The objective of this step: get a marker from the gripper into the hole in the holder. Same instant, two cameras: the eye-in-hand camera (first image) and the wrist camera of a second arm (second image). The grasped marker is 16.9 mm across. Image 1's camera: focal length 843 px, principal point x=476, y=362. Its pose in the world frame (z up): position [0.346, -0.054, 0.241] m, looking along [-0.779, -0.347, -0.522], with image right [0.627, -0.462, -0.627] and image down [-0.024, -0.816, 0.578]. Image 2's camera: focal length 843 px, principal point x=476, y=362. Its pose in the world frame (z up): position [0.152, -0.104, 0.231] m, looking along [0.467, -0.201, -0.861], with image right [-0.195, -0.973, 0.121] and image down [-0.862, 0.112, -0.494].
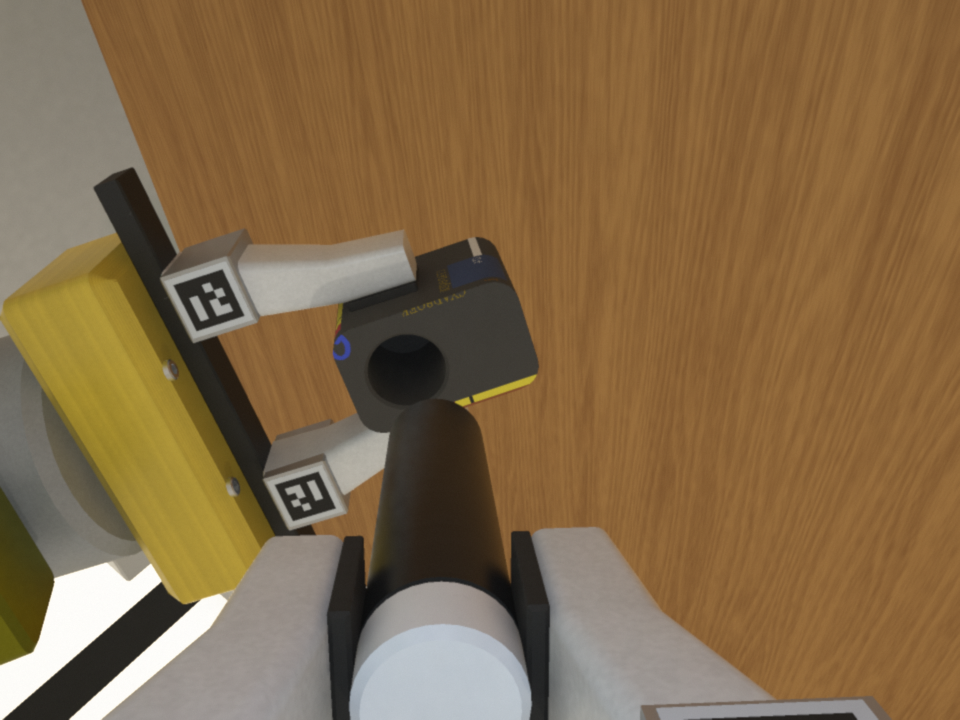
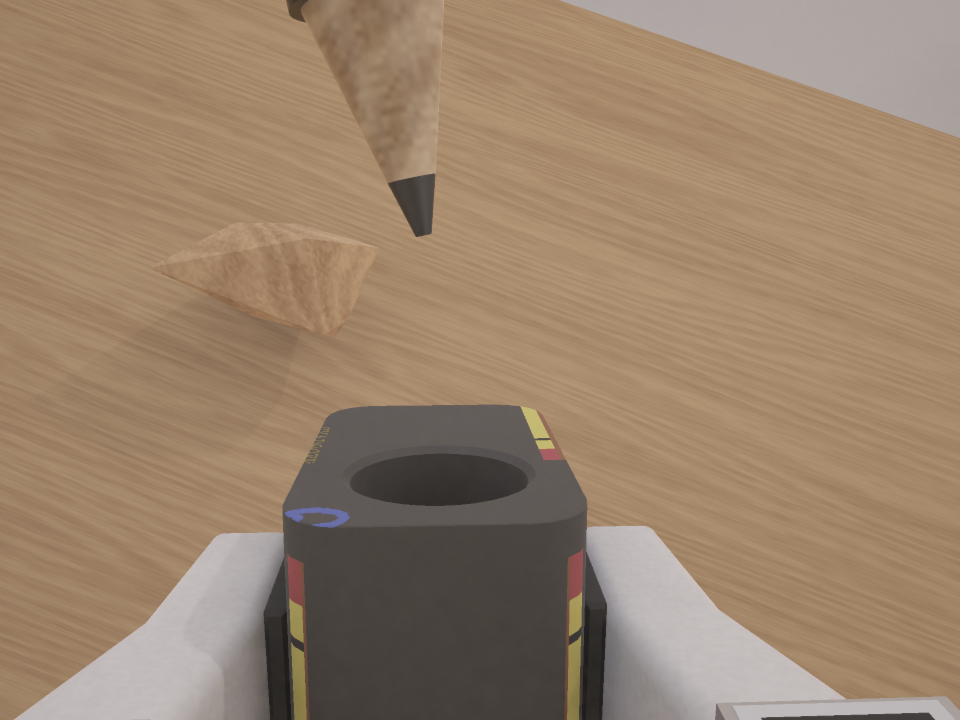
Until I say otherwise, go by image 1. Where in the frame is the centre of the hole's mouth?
x=407, y=371
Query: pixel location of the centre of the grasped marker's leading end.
x=435, y=406
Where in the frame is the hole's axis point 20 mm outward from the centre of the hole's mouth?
x=410, y=412
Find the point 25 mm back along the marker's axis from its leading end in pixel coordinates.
x=435, y=446
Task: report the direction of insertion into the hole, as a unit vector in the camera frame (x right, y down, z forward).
[-0.11, -0.41, 0.90]
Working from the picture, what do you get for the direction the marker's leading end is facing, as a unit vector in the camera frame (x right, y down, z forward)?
[-0.05, -0.23, 0.97]
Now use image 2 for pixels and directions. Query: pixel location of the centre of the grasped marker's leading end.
x=423, y=235
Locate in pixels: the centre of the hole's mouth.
x=439, y=472
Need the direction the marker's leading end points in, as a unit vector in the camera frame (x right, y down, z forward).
[0.20, 0.96, 0.18]
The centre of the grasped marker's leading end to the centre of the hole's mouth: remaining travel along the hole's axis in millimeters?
23.9 mm
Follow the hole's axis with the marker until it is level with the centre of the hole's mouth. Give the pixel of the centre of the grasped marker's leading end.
x=426, y=456
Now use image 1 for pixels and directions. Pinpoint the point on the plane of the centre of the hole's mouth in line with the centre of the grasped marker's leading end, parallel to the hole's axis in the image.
x=428, y=358
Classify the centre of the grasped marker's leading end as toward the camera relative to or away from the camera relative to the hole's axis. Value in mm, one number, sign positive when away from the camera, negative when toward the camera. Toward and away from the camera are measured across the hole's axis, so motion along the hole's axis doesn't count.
-2.7
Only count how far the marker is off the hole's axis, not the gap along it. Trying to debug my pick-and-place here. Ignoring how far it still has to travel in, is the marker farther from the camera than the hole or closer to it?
Closer
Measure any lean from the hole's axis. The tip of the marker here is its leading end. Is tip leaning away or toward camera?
away
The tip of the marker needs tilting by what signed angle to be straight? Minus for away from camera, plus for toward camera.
+11°
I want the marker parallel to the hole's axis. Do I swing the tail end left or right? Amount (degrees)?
Right, 2°
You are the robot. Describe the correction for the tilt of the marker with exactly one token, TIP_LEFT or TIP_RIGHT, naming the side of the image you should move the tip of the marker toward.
TIP_LEFT
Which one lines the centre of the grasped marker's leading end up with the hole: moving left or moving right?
Left
